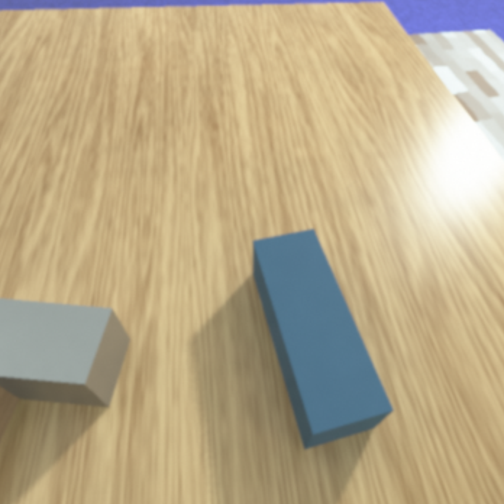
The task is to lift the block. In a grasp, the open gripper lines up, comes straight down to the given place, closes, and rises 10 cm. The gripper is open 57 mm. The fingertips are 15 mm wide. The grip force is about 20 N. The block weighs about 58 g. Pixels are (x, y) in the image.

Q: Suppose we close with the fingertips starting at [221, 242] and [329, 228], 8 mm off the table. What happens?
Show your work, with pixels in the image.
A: Way in: clear.
Between the pads: nothing. They close 7 mm to the side of it.
Answer: The fingers miss it, and close on air.
